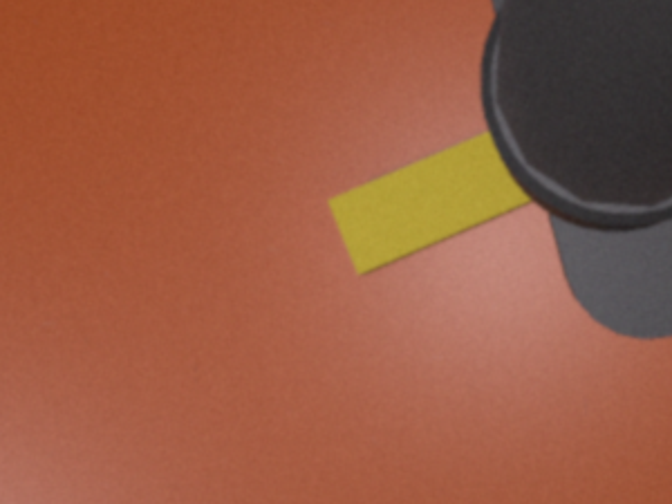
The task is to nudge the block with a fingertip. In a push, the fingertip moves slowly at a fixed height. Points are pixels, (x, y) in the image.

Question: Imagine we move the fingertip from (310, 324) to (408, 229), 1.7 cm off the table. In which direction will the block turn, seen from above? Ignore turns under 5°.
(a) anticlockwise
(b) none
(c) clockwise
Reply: b
